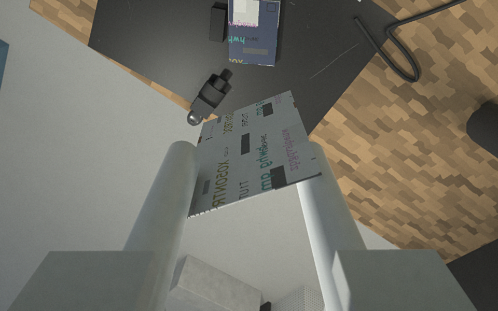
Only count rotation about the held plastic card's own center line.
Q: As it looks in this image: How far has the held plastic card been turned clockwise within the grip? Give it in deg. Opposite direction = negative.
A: -22
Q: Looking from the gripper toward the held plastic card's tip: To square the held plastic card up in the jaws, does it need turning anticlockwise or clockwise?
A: Clockwise
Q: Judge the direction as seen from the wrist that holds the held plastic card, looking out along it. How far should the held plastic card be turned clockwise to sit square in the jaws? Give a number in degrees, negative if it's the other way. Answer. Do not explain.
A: 22
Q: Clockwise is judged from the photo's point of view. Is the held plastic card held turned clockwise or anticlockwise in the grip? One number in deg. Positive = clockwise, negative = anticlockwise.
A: -22
